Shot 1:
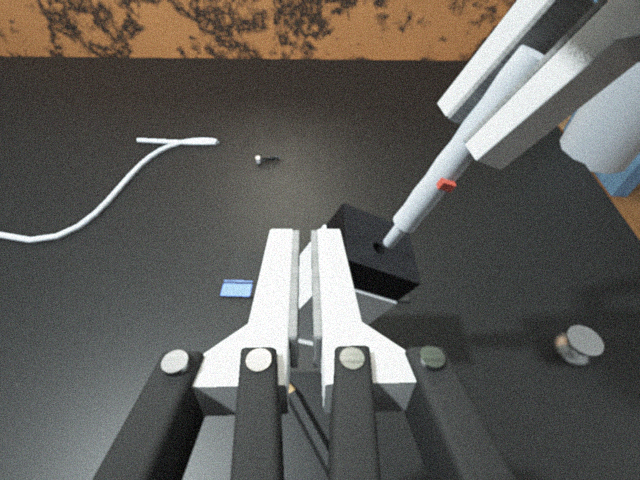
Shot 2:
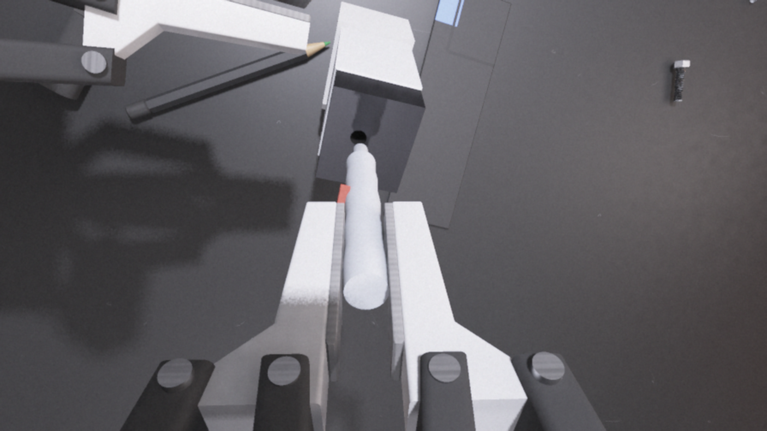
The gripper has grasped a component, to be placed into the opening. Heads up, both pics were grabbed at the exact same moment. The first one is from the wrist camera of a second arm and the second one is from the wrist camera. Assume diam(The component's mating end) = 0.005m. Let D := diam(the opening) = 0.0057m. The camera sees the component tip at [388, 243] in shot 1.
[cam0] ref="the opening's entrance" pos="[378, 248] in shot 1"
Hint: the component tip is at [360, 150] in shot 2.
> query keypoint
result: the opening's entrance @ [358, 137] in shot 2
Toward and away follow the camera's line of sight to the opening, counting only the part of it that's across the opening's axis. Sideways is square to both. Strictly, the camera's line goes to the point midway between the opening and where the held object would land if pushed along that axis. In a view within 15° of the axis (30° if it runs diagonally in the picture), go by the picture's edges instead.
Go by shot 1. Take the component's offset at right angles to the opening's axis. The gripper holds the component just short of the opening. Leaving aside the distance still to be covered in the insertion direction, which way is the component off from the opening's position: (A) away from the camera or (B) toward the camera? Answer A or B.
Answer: A
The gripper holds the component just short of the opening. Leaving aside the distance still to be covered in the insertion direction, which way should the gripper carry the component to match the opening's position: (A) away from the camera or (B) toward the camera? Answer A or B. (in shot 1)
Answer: B
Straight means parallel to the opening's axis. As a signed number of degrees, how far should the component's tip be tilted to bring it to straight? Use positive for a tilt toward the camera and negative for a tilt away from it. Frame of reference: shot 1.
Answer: +6.5°
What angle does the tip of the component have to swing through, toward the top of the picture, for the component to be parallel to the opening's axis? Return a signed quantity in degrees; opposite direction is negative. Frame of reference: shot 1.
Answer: 6.6
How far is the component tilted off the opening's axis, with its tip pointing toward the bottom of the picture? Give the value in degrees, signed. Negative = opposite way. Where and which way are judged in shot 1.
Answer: 6.6
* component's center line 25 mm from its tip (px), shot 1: [421, 201]
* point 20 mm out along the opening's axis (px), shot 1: [410, 217]
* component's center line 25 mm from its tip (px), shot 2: [361, 179]
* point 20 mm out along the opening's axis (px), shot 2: [357, 168]
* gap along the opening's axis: 3.0 mm
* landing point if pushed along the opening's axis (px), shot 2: [360, 146]
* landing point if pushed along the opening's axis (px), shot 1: [384, 247]
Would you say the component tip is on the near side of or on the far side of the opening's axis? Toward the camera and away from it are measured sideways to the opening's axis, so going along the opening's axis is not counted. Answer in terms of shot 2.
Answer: far side
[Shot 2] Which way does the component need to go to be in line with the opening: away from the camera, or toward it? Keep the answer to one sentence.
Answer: It needs to go toward the camera.
